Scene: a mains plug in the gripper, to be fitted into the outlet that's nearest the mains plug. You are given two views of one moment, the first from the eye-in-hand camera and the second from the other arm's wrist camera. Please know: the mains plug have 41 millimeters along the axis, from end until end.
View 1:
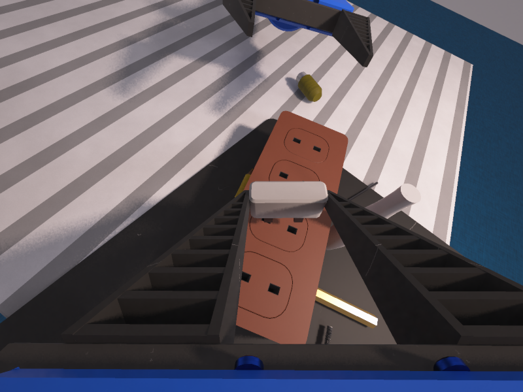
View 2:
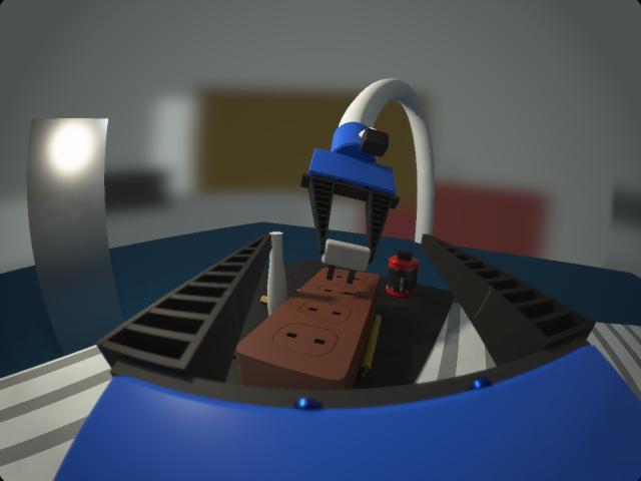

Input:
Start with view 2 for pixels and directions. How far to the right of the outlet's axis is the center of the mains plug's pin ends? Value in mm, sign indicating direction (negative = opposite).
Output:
0.4

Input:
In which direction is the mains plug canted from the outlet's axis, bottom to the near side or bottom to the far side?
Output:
far side

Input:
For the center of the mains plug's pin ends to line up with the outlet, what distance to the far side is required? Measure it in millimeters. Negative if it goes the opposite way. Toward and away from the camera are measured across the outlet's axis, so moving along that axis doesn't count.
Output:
-0.9

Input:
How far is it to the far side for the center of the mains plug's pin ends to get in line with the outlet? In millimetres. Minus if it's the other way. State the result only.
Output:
-0.9

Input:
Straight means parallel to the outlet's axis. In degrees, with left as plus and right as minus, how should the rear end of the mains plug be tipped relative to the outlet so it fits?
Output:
+12°

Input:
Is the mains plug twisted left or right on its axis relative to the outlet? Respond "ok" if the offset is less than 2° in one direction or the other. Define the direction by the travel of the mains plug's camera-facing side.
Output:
right
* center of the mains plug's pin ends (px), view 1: x=282, y=220
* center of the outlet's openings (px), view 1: x=279, y=224
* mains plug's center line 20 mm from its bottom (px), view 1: x=285, y=207
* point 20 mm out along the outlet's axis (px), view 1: x=286, y=215
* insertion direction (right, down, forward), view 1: [-0.18, 0.46, 0.87]
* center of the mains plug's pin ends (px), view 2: x=339, y=281
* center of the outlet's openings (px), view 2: x=338, y=292
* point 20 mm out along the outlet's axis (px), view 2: x=339, y=274
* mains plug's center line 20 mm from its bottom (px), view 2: x=343, y=264
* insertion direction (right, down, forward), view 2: [-0.03, 0.98, 0.20]
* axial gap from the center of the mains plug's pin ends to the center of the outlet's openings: 11.8 mm
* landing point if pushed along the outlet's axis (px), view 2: x=338, y=291
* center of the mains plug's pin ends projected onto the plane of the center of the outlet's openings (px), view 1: x=278, y=225

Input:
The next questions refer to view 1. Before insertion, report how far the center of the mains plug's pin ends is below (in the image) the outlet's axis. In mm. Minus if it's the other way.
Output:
0.9
